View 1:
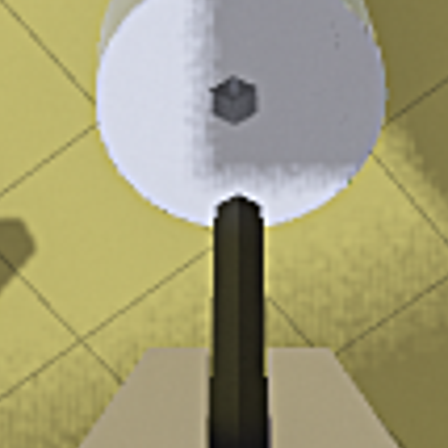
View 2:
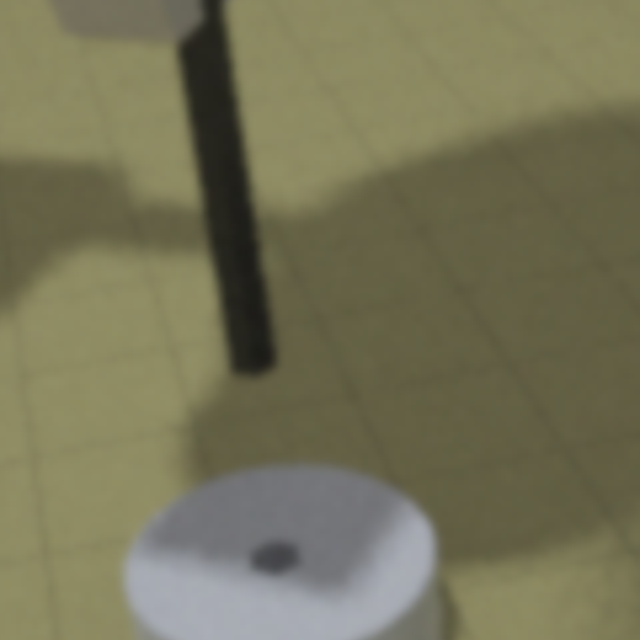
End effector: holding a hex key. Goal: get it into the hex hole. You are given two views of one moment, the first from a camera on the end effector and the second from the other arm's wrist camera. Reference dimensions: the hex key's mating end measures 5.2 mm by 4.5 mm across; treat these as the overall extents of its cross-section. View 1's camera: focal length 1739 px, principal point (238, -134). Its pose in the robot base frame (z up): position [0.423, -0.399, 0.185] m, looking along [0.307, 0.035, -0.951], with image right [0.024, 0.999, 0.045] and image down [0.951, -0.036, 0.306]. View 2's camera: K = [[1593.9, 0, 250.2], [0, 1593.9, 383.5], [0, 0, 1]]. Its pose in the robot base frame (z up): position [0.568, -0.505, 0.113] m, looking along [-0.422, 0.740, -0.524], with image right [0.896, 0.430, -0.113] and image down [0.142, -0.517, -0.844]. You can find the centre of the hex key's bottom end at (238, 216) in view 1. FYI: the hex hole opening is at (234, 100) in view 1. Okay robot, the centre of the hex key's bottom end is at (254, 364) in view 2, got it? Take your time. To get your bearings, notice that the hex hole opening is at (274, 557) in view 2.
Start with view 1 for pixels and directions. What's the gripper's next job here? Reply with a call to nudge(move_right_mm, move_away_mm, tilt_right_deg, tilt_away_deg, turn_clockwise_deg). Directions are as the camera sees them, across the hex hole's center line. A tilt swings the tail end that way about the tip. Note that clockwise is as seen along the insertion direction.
nudge(0.7, -0.8, 3, 0, -1)
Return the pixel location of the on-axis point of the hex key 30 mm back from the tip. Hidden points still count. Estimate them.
(238, 404)
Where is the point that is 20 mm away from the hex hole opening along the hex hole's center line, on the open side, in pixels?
(243, 190)
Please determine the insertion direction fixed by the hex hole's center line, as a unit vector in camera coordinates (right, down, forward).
[-0.04, -0.31, 0.95]
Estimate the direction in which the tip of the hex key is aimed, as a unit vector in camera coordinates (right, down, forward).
[0.00, -0.31, 0.95]
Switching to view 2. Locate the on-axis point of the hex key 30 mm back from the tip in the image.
(206, 64)
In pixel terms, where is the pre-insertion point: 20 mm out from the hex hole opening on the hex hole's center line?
(252, 391)
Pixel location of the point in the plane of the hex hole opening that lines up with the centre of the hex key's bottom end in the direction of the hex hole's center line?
(280, 563)
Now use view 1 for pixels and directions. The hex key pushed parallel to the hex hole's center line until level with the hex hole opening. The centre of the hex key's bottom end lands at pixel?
(229, 108)
